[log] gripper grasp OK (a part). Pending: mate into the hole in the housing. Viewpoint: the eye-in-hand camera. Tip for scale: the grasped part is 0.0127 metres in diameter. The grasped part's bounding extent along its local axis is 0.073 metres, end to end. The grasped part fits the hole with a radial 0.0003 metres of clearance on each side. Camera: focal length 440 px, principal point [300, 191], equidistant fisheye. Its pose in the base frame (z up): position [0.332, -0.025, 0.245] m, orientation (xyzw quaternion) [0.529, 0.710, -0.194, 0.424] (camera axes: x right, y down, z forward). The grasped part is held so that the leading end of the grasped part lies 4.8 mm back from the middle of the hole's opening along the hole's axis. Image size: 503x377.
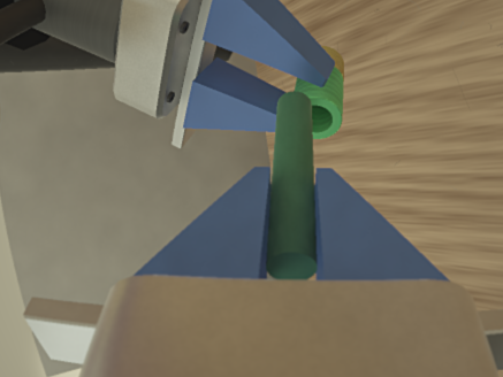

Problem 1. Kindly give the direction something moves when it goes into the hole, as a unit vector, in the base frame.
[-0.40, -0.70, -0.59]
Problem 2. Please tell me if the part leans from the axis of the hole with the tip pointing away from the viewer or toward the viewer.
away
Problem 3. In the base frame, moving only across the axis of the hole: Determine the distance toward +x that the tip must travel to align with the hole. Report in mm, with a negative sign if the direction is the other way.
8.2
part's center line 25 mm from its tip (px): [293, 147]
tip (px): [294, 105]
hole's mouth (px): [315, 119]
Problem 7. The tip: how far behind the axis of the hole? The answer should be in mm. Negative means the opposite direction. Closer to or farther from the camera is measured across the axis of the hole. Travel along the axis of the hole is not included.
-8.3
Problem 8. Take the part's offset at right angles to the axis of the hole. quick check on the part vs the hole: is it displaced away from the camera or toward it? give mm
toward the camera, 8.3 mm
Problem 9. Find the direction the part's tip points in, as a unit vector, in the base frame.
[-0.35, -0.77, -0.53]
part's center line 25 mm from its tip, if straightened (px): [286, 149]
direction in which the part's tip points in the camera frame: [0.00, -0.69, 0.72]
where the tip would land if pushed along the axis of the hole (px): [295, 98]
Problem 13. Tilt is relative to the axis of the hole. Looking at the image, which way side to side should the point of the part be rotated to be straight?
Right
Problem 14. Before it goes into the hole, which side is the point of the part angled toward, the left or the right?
It's angled toward the left.
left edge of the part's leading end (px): [277, 104]
